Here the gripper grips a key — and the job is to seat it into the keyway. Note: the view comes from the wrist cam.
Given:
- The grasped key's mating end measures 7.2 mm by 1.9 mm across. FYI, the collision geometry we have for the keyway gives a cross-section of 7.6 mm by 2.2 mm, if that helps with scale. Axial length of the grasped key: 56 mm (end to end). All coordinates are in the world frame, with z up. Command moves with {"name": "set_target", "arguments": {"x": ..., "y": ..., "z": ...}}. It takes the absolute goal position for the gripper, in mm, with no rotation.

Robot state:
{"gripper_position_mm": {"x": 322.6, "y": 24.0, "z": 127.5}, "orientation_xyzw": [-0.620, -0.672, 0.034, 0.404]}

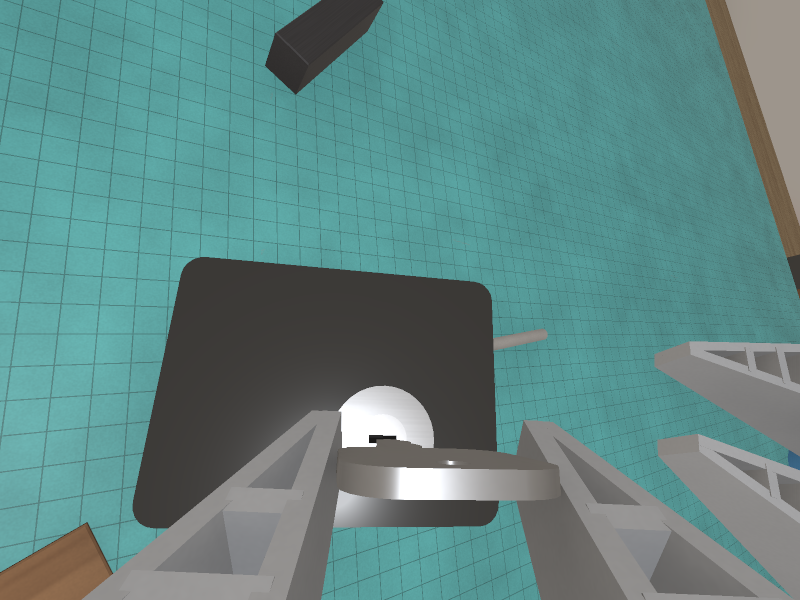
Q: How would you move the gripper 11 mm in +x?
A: {"name": "set_target", "arguments": {"x": 333.6, "y": 24.0, "z": 127.5}}

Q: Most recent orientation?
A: [-0.620, -0.672, 0.034, 0.404]
